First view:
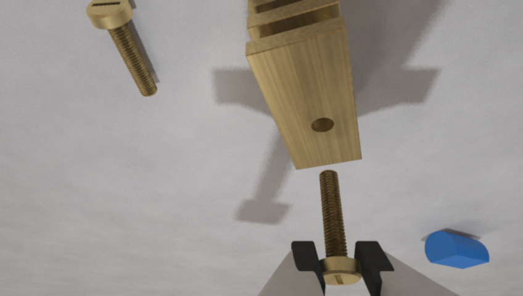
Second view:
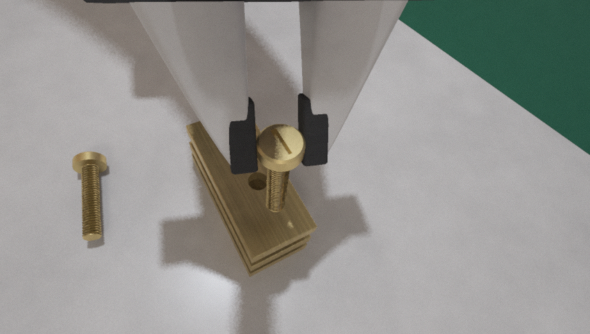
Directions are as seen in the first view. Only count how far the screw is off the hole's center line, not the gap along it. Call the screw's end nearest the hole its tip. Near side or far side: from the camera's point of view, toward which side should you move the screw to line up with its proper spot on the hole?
Near side
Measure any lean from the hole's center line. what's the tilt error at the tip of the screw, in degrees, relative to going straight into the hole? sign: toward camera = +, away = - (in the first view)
-3.7°
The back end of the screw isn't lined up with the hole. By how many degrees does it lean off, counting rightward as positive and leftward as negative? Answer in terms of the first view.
-1.7°
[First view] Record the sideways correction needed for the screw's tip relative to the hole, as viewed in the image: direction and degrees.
Left, 1.7°
